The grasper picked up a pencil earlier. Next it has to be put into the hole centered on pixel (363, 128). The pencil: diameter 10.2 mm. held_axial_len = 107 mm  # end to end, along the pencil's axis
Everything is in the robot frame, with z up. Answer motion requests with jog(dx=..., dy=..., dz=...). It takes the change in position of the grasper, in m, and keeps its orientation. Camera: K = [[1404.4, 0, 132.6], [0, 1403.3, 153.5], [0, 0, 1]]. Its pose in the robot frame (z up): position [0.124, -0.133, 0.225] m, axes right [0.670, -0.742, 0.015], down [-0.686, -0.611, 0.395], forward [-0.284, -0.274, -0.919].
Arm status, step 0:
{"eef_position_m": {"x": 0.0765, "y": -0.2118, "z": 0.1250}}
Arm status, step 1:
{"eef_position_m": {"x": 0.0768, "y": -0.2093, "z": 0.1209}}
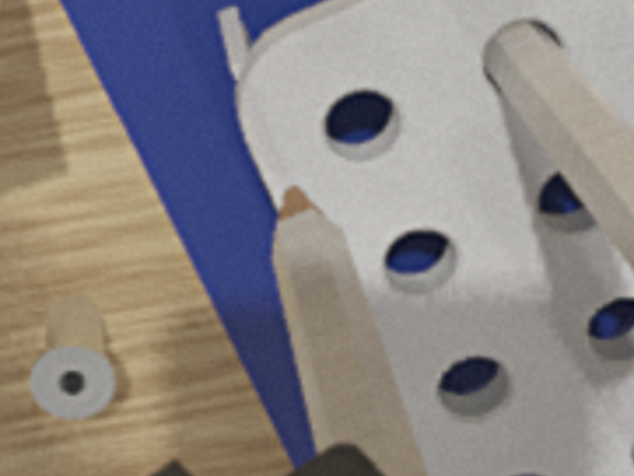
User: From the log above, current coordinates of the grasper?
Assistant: {"x": 0.0768, "y": -0.2093, "z": 0.1209}
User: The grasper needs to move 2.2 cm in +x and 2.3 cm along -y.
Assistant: jog(dx=0.0220, dy=-0.0230, dz=0.0000)
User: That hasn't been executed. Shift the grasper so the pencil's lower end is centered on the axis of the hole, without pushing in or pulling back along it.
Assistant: jog(dx=0.0131, dy=-0.0021, dz=0.0000)
